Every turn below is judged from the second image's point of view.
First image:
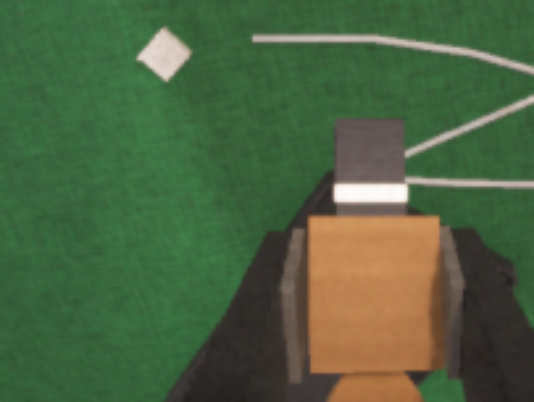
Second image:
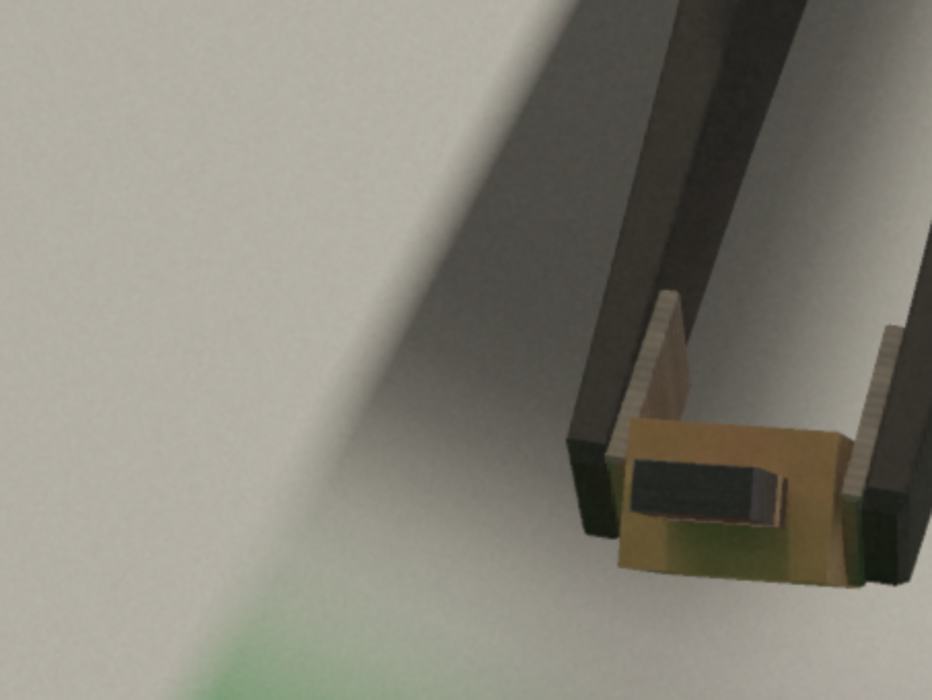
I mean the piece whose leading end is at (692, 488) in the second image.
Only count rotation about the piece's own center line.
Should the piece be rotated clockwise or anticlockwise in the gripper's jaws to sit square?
Clockwise
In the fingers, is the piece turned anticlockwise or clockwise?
Anticlockwise
